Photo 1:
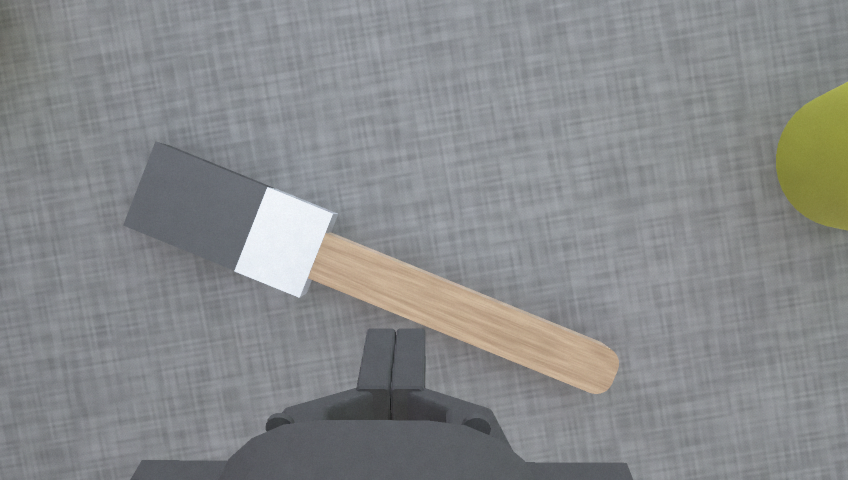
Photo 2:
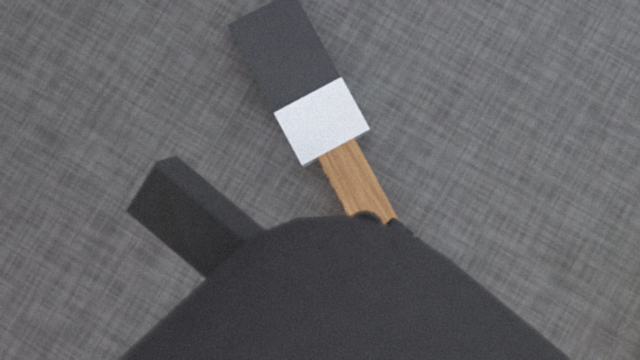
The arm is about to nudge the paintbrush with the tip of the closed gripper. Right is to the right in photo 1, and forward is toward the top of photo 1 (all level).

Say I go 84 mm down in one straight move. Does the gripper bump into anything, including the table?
Yes.
